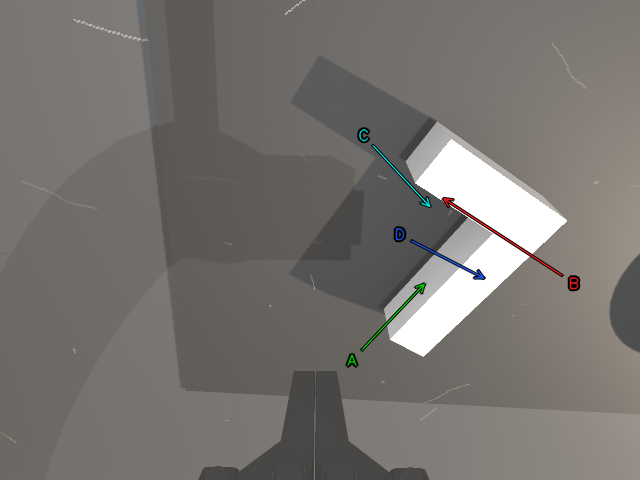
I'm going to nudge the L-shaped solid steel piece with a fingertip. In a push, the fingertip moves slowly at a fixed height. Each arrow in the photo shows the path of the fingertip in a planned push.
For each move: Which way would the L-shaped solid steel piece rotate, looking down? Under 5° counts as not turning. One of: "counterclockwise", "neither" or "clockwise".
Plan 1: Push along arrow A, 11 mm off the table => neither
